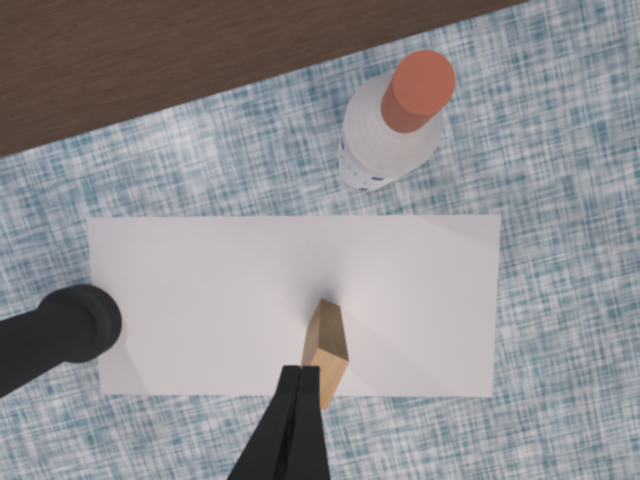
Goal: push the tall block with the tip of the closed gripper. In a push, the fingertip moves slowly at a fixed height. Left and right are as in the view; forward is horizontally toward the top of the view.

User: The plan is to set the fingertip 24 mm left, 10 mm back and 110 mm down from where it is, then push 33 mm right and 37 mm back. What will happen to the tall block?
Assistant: It starts to tip over.
